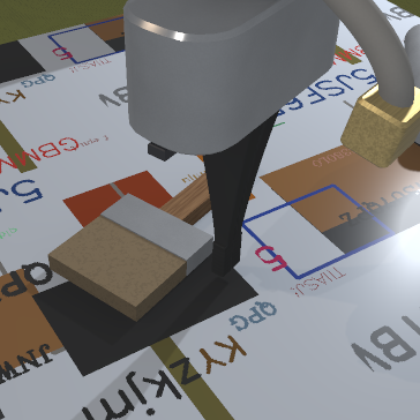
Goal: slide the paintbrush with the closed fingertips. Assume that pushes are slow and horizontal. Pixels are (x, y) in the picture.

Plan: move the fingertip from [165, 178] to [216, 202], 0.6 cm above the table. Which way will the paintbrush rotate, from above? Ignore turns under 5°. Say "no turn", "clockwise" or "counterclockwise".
clockwise
